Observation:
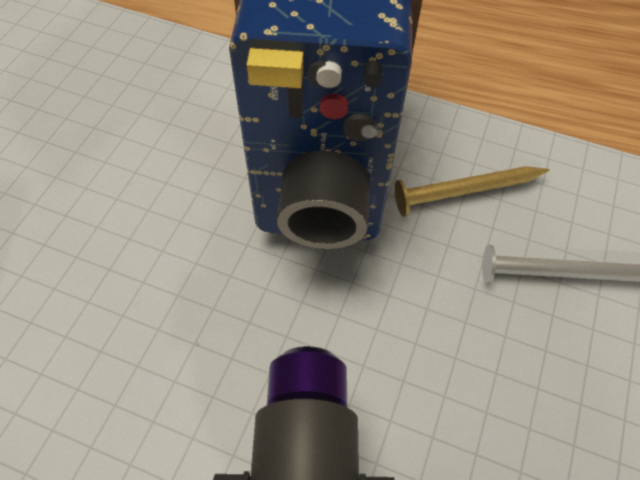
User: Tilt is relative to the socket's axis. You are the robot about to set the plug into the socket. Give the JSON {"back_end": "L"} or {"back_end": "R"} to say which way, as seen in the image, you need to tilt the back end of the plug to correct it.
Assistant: {"back_end": "L"}

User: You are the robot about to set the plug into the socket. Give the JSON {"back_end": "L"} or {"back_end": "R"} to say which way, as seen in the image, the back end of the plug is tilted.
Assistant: {"back_end": "R"}

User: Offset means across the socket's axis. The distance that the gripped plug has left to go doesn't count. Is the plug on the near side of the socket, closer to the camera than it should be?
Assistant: No

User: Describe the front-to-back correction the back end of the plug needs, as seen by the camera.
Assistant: Leaning away from the camera
